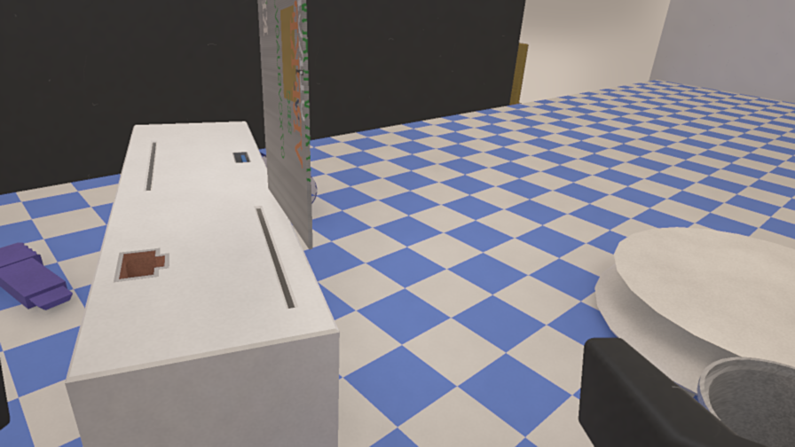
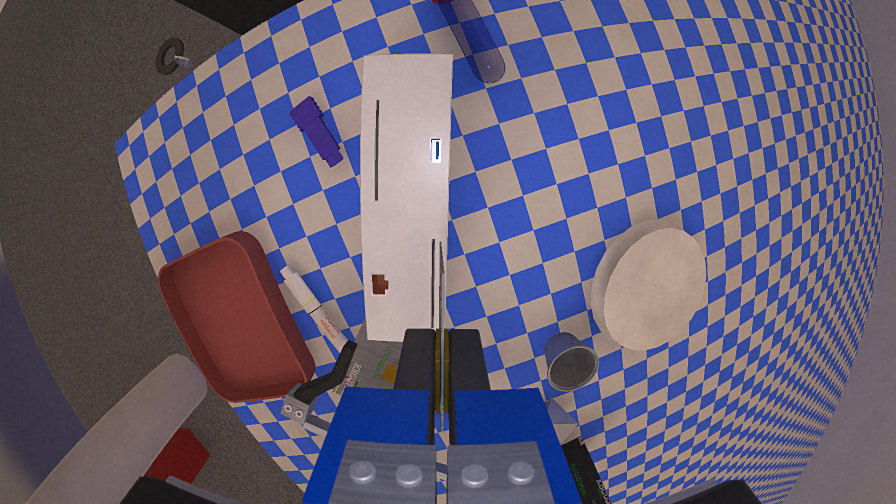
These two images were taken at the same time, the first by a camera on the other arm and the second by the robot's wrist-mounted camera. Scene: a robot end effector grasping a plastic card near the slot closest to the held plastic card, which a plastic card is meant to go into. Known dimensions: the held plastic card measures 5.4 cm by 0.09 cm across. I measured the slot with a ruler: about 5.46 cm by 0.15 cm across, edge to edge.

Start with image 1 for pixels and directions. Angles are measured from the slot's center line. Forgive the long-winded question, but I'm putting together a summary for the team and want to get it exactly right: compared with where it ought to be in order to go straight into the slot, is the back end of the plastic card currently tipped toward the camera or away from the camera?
Away
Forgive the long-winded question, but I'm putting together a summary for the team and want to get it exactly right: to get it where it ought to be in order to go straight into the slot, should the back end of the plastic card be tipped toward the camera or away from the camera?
Toward
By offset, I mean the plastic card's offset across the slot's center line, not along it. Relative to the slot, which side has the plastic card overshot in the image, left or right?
Right
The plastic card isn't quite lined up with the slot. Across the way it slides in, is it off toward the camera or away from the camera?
away
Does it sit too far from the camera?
Yes.
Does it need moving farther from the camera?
No.
